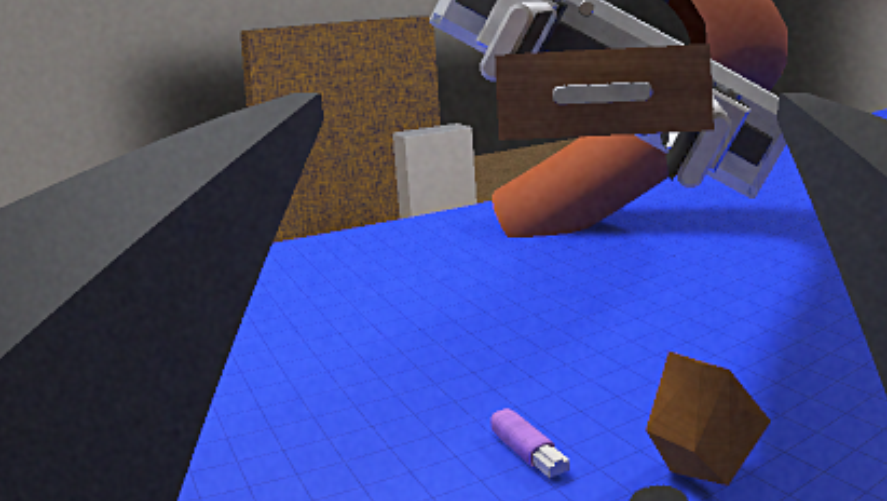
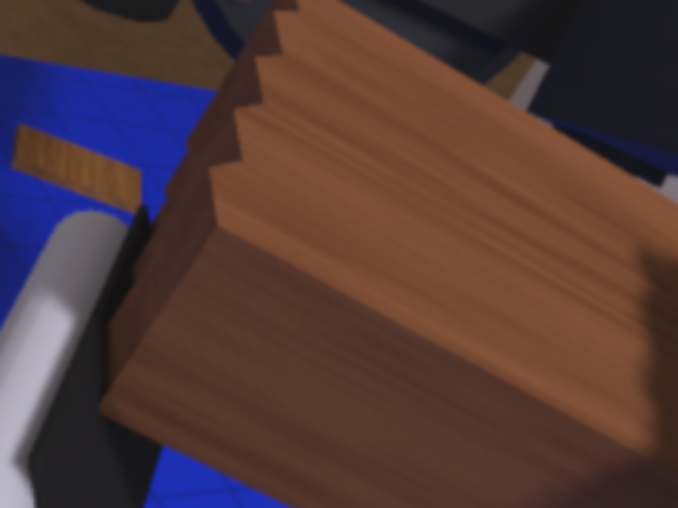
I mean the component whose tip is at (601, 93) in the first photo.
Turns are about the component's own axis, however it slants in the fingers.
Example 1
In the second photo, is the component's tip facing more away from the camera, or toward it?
away
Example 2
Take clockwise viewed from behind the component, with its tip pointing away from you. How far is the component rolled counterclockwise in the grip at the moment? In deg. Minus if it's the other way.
-32
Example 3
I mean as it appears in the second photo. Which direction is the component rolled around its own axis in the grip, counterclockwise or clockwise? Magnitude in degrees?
clockwise, 32 degrees
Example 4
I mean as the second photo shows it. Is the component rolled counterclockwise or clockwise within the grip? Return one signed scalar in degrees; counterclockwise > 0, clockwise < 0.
-32
